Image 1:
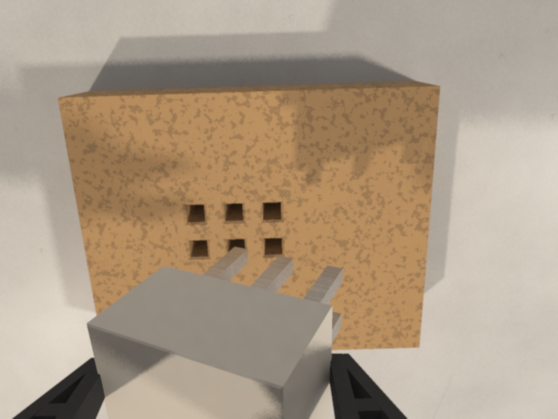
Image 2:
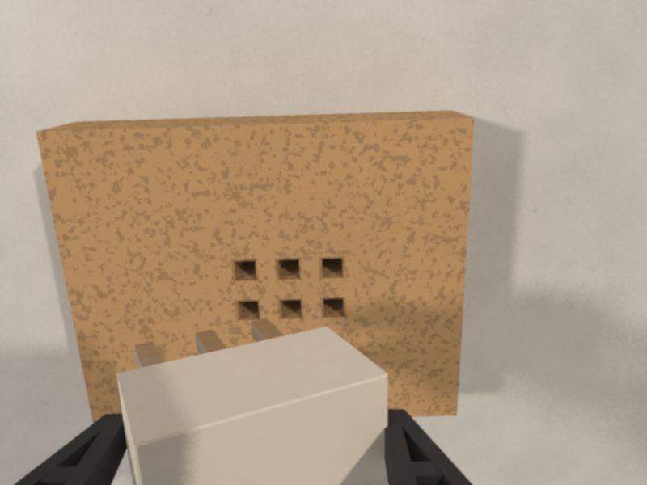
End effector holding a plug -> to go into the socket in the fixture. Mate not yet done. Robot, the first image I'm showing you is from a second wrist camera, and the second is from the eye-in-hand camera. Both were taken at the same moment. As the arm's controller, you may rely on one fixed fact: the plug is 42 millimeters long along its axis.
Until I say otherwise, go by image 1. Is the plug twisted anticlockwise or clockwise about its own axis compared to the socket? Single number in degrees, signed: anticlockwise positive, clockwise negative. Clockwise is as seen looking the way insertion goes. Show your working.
Across its tip, its midline runs from (236, 274) to (341, 298)
Matched to the socket, that would run from (236, 275) to (341, 297)
So it's rolled about 1° clockwise
So: -1
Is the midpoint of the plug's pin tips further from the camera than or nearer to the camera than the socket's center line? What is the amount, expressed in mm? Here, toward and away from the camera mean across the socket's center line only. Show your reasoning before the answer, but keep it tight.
Image 1: tip at (286, 285), socket at (234, 230)
Image 2: tip at (206, 365), socket at (289, 290)
Let g be the gap along the axis, d the offset away from image 1's camera, and s the offset to the right in image 1
s ≈ 15.5 mm
In image 1 it looks 10.1 mm out along the axis: 0.37 g + 0.92 d - 0.13 s = 10.1
In image 2 it looks 17.7 mm out along the axis: 0.4 g - 0.91 d + 0.04 s = 17.7
Solving: g = 37.9 mm, d = -2.1 mm
So: Nearer, 2.1 mm
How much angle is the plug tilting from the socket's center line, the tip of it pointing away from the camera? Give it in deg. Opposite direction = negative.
-8
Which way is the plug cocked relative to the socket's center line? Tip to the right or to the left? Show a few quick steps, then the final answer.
Tip at (286, 285)
30 mm back along its center line: (220, 366)
If it were straight, that would be at (290, 365)
The difference has a component of 69.0 px to the left
At about 5.47 px/mm, that's 69.0 / 5.47 = 12.6 mm
Its rear end leans asin(12.6 / 30) = 25° that way, so its tip points to the right
So: Right
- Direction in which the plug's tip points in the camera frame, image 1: [0.42, -0.37, 0.83]
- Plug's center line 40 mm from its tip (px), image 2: (274, 476)
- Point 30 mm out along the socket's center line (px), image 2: (283, 344)
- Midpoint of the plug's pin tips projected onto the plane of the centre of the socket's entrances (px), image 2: (233, 292)
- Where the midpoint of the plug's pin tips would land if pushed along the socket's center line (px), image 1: (283, 229)
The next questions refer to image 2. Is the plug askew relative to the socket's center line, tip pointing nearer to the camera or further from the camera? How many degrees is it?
Further, 12°
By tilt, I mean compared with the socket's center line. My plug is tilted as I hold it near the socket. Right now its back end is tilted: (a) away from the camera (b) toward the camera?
b
